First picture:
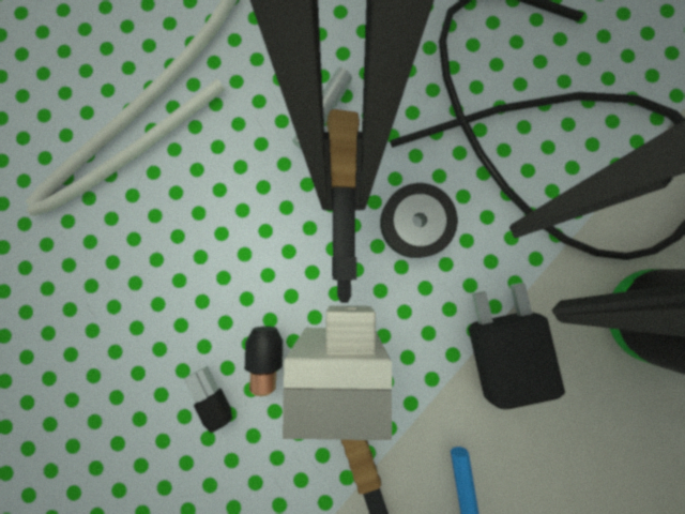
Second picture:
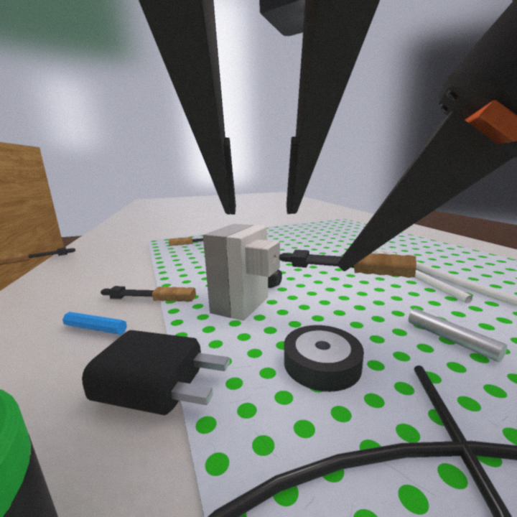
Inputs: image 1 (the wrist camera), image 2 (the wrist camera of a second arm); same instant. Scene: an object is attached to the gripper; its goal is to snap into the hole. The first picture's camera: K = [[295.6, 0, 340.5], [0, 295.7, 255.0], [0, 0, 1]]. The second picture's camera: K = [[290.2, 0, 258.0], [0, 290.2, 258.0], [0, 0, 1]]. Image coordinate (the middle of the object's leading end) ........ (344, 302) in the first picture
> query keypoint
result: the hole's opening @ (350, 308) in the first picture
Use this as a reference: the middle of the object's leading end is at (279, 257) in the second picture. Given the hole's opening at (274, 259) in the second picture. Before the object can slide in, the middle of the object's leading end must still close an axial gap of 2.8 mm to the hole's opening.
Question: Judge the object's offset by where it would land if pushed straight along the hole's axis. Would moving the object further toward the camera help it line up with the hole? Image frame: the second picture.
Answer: Yes
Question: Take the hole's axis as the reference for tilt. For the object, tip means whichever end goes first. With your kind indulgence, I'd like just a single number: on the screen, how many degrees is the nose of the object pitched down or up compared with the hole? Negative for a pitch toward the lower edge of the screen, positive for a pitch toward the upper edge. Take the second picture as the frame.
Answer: -3°
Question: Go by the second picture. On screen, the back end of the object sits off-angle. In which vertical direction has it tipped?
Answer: Up
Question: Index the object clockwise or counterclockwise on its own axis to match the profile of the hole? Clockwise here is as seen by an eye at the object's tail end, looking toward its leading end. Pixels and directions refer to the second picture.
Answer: clockwise
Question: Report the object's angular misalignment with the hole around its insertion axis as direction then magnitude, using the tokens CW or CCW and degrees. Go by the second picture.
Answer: CCW 16
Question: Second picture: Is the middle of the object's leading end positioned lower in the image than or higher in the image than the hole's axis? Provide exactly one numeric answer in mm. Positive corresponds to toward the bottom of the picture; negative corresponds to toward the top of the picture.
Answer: -1.8
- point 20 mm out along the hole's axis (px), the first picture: (350, 263)
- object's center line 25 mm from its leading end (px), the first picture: (344, 245)
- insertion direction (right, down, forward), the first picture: [-0.01, 1.00, -0.04]
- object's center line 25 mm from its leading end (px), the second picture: (315, 259)
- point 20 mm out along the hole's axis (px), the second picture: (302, 262)
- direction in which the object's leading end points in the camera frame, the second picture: [-0.90, -0.07, 0.43]
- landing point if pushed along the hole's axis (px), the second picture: (276, 256)
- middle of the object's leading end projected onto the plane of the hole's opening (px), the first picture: (344, 308)
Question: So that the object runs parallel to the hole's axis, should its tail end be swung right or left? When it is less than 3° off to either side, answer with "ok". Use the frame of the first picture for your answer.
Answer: ok
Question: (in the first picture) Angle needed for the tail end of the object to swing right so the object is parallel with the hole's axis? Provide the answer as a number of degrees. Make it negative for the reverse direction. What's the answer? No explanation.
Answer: 1
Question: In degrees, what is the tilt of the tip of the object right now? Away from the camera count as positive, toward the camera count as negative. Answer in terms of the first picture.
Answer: +2°
